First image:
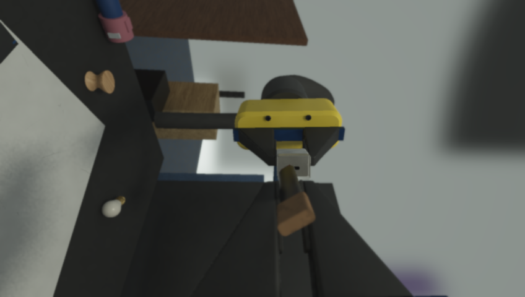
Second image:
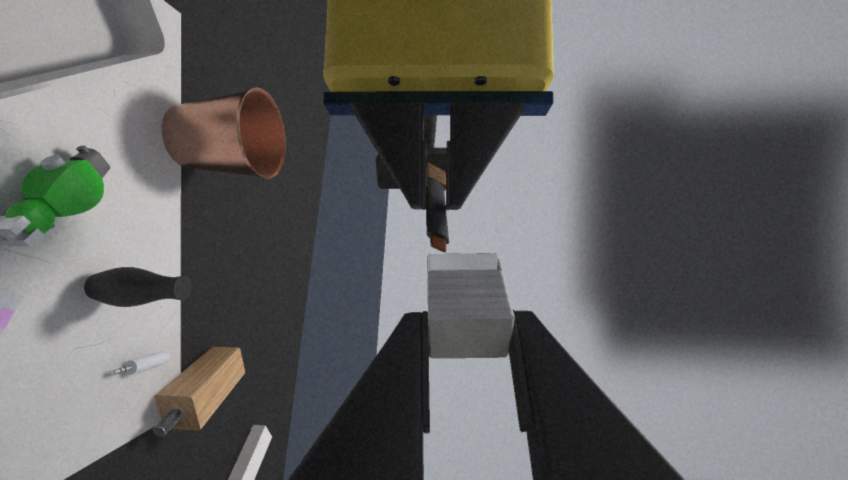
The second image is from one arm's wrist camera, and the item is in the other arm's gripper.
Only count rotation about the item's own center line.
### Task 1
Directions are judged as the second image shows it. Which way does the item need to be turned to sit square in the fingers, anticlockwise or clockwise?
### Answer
Anticlockwise
